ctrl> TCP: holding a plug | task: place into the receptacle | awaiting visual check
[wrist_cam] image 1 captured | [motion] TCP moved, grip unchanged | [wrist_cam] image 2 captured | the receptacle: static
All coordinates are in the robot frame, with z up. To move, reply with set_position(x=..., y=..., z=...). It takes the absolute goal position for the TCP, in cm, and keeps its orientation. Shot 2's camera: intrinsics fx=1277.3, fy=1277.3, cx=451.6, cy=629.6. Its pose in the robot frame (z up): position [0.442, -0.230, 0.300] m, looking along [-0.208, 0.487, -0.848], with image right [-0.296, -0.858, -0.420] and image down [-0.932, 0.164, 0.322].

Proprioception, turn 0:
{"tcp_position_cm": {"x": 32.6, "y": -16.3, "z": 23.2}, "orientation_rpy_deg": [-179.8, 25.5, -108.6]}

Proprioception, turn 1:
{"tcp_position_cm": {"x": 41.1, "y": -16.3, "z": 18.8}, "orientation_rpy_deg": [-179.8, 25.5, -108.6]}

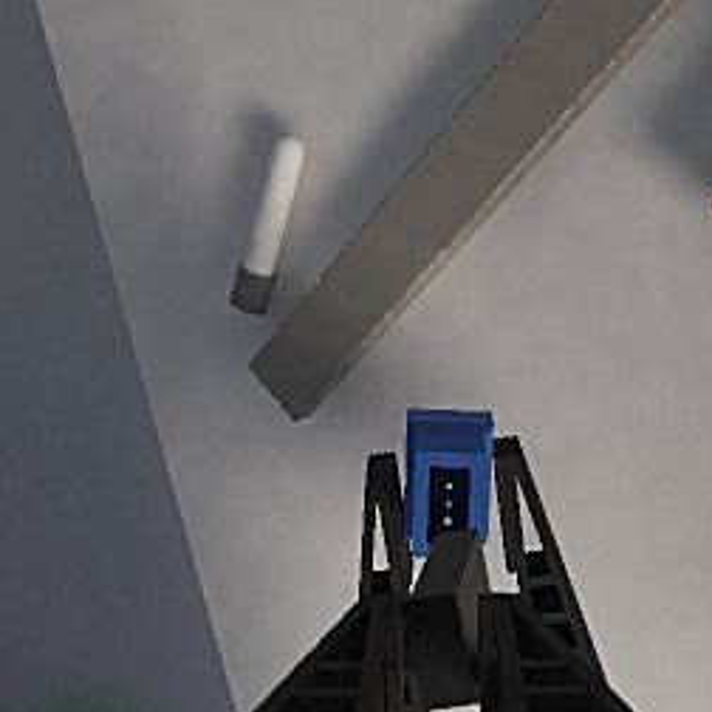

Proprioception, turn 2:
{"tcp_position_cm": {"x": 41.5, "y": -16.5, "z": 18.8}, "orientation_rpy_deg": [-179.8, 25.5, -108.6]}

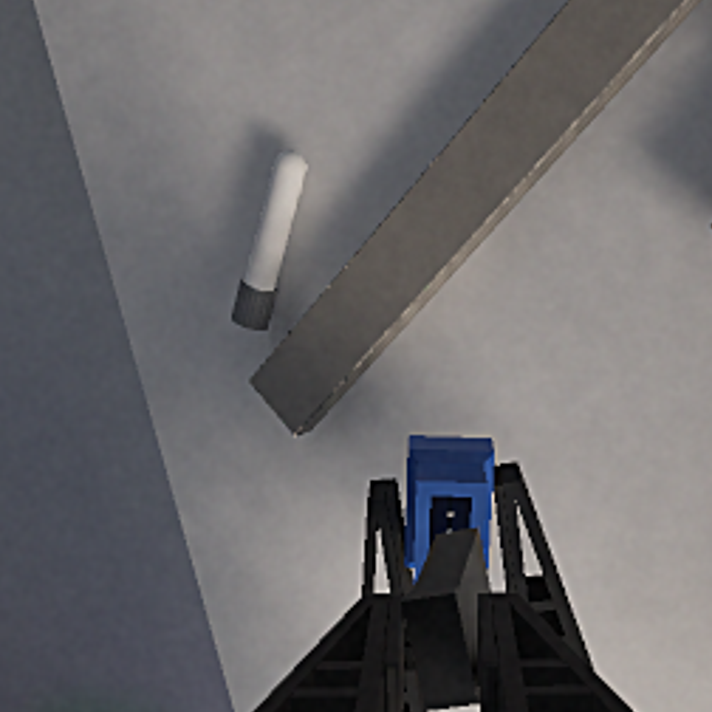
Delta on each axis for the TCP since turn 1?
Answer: {"x": 0.4, "y": -0.2, "z": 0.0}
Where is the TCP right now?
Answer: {"x": 41.5, "y": -16.5, "z": 18.8}
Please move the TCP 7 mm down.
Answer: set_position(x=41.5, y=-16.5, z=18.1)
